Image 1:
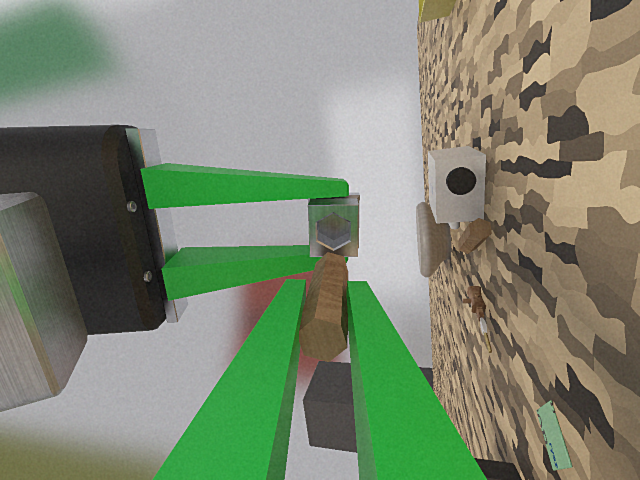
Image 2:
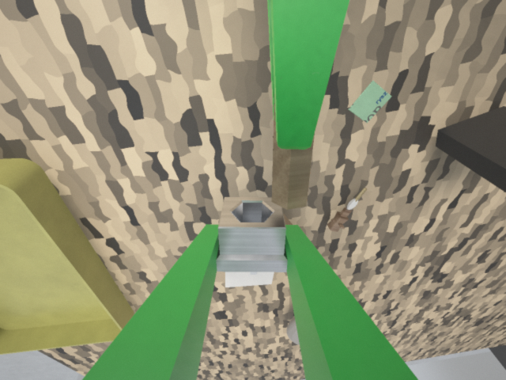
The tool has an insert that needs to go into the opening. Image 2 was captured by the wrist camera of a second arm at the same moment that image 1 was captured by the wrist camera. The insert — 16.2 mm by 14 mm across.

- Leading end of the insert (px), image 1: (332, 267)
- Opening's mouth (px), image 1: (333, 231)
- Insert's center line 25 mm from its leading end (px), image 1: (328, 292)
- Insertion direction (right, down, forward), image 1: [0.07, -0.32, 0.95]
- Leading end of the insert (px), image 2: (289, 198)
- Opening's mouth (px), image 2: (252, 210)
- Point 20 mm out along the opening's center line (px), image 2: (252, 168)
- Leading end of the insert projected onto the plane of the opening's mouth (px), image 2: (288, 211)
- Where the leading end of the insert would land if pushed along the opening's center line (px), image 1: (332, 261)
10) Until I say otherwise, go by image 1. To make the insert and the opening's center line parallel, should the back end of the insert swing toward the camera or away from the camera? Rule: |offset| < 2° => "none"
none
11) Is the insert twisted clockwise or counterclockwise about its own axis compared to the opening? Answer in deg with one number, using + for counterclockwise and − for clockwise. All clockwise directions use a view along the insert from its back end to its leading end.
+15
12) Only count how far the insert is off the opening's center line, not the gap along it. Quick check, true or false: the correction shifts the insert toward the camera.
True
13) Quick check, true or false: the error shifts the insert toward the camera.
False
